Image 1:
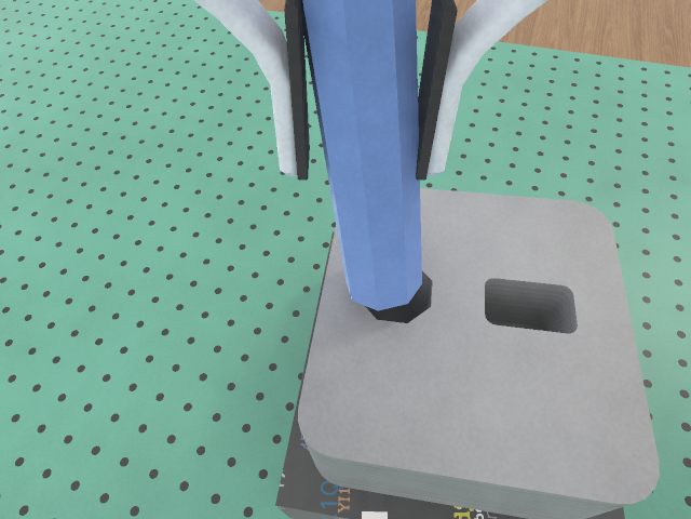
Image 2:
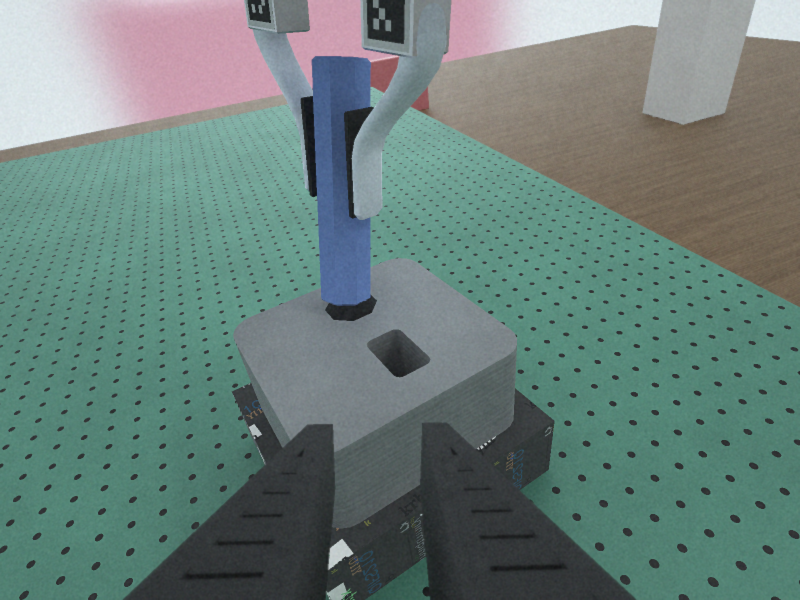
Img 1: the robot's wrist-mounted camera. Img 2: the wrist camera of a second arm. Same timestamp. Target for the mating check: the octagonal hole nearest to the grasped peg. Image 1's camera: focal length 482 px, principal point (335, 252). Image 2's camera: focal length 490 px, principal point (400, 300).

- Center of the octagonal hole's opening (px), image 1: (395, 289)
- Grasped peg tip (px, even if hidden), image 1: (383, 284)
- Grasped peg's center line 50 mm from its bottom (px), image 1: (361, 57)
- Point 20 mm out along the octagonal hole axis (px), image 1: (400, 236)
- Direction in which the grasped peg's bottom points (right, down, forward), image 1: [0.13, 0.74, 0.65]
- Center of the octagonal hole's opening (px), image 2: (351, 305)
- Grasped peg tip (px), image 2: (345, 297)
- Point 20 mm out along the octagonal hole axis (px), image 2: (340, 252)
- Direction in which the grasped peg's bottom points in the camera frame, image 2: [-0.03, 0.92, 0.39]
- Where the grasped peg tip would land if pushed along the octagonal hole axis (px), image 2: (346, 301)
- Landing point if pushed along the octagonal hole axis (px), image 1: (383, 289)
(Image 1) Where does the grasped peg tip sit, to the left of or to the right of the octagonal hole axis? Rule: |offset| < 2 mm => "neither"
Left
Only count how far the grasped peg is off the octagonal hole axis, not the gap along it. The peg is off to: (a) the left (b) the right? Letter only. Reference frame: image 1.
a
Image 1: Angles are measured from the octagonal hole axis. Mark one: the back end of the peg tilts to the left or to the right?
left
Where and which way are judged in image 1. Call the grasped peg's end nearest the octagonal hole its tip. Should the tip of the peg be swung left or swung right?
It should be swung left.
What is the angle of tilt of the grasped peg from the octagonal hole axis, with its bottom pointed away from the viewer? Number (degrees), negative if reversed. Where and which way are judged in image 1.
-13
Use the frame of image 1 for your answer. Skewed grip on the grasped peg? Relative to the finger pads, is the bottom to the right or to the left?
Right
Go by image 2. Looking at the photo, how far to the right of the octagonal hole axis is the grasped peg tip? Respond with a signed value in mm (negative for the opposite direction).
-1.2
